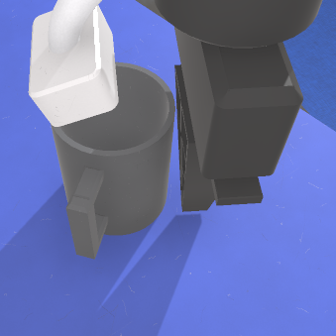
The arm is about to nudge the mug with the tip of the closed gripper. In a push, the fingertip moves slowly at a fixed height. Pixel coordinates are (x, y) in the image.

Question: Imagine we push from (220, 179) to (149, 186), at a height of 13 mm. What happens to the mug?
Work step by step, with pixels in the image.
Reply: In the image, it goes mostly left.
The center of mass is at (112, 166). Projected to the push's height, it's at (113, 187).
The push's line passes through the center of mass.
Pushing left, through the center of mass, slides it with almost no turn.
Answer: It slides along with almost no turn.
